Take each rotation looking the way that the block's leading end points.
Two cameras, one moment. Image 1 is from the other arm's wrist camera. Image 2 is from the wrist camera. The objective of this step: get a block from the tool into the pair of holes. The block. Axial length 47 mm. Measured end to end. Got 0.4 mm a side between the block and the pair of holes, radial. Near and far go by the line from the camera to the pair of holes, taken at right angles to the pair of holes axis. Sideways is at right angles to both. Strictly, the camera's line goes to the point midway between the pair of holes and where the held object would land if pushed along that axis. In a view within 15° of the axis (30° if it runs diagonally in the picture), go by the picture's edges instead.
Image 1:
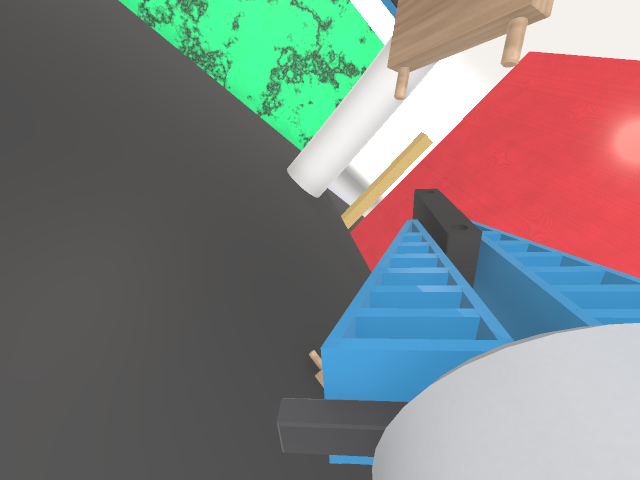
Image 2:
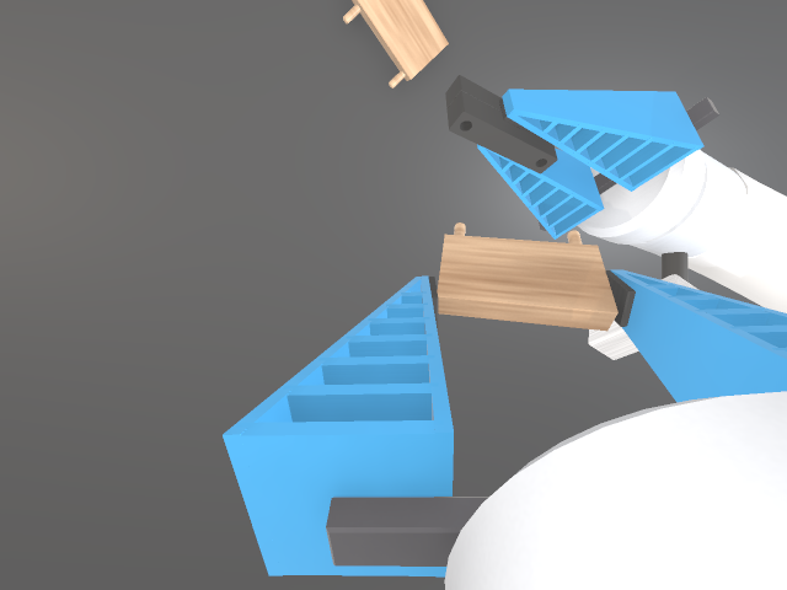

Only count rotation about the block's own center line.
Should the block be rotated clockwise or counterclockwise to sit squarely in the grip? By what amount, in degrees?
counterclockwise, 1 degree
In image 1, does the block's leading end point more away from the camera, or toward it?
toward
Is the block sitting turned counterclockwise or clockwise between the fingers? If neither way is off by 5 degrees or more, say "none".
none
